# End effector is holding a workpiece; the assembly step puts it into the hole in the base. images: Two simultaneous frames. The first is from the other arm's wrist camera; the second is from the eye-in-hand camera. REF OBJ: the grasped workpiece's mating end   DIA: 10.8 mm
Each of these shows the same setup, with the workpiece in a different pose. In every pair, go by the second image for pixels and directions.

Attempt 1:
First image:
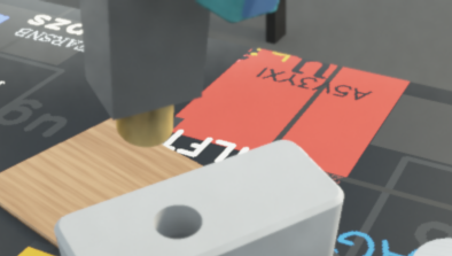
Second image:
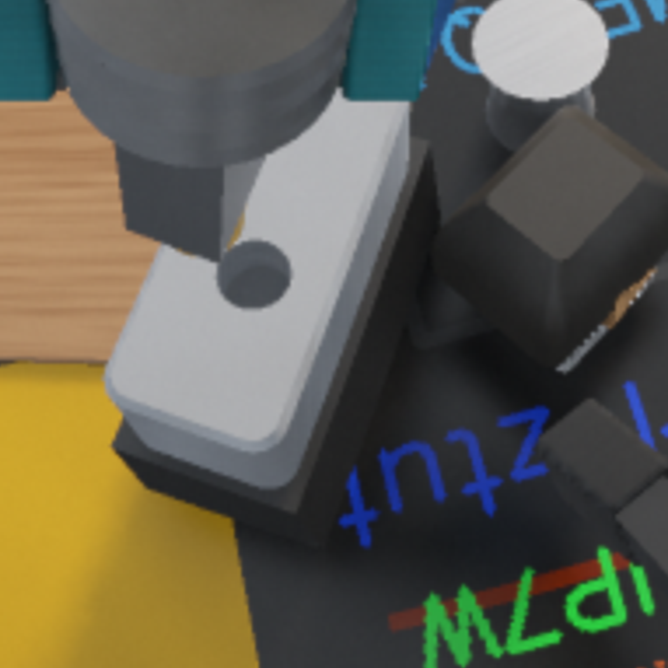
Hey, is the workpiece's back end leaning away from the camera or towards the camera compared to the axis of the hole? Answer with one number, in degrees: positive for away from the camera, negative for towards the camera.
-2.6
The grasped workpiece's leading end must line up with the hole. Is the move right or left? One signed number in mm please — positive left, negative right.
-4.7
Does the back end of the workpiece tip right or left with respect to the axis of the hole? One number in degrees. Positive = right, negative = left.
7.8
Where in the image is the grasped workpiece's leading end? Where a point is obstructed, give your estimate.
(201, 219)
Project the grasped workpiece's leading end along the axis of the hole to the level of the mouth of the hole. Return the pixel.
(226, 295)
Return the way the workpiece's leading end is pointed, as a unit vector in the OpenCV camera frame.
[-0.02, 0.48, 0.87]
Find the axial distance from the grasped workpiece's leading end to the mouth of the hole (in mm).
25.5 mm

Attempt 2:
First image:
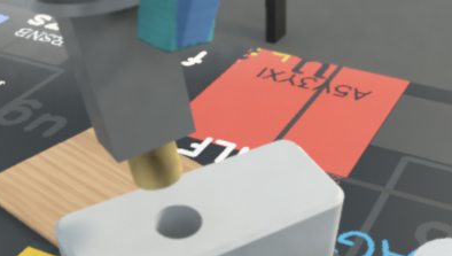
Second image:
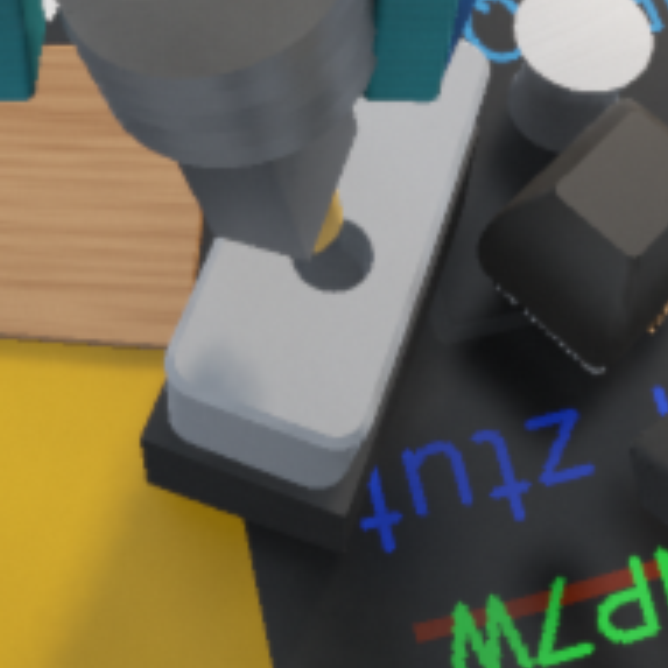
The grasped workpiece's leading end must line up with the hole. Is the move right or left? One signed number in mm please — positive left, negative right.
-5.0
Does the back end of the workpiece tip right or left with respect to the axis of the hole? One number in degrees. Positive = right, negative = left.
-12.8
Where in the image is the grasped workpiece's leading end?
(300, 218)
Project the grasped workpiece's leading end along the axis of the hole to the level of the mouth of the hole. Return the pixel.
(293, 251)
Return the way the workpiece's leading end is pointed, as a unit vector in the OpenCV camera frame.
[0.21, 0.48, 0.85]
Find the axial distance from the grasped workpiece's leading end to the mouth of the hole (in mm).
10.2 mm

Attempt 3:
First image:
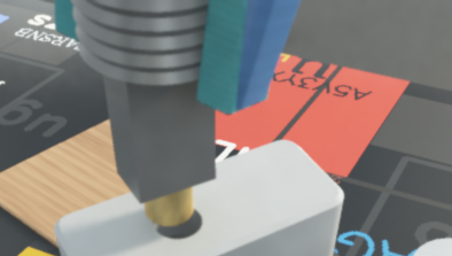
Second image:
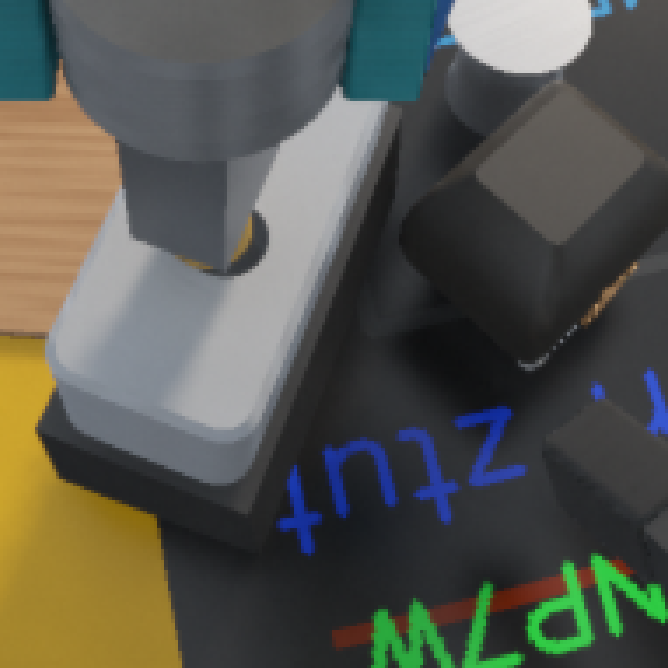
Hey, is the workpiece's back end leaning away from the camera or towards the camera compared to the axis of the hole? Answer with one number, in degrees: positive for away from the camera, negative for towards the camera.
2.4
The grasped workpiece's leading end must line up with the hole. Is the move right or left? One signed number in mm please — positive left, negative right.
-2.2
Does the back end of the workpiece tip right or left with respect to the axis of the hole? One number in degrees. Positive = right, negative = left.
-1.4
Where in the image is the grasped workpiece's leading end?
(208, 231)
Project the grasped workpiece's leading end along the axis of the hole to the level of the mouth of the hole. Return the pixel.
(207, 238)
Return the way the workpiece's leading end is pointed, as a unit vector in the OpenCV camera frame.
[0.00, 0.52, 0.85]
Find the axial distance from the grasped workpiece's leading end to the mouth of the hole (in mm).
2.2 mm

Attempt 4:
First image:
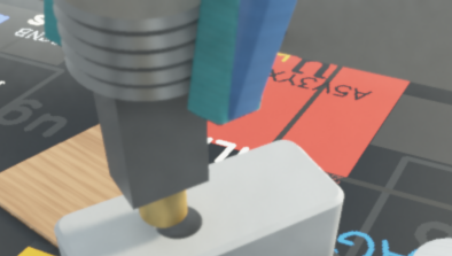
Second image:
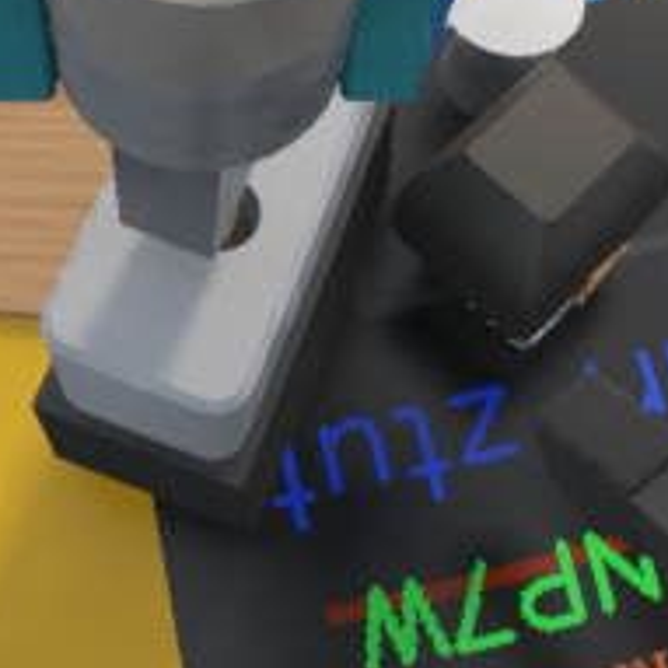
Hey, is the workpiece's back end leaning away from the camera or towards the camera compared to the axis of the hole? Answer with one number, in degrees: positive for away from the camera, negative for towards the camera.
-1.7
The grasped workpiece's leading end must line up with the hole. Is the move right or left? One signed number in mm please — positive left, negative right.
-3.0
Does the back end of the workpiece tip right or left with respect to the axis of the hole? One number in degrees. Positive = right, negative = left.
1.0
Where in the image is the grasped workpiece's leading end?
(194, 212)
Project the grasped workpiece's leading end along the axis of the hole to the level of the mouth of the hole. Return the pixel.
(194, 220)
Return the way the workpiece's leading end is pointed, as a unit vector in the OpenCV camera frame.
[-0.03, 0.46, 0.89]
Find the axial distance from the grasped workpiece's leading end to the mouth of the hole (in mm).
2.4 mm

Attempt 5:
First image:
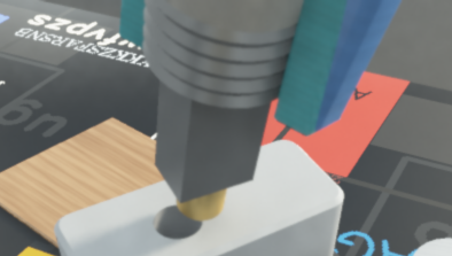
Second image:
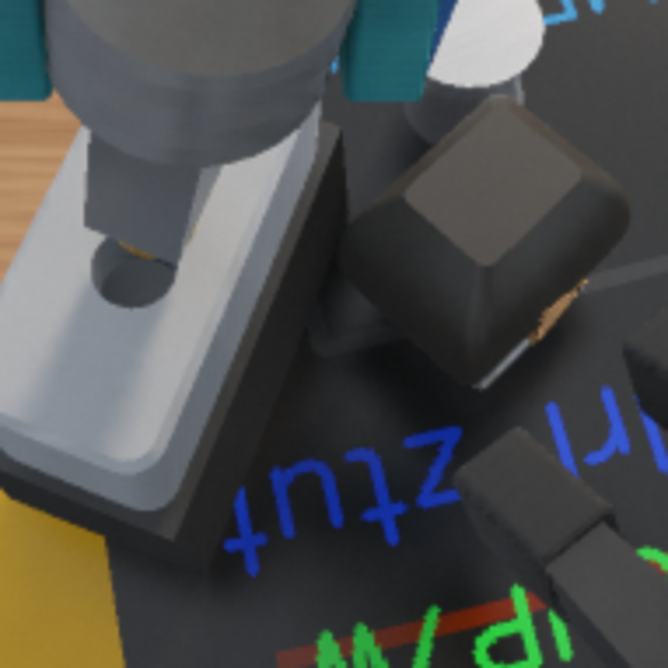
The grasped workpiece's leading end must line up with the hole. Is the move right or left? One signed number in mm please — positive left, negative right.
3.7
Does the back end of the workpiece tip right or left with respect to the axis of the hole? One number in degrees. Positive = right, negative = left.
9.1
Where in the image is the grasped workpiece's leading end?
(153, 220)
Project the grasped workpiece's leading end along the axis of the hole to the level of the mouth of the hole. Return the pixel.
(156, 233)
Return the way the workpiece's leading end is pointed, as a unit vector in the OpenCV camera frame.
[-0.13, 0.49, 0.86]
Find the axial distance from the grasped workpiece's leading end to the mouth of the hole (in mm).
4.0 mm
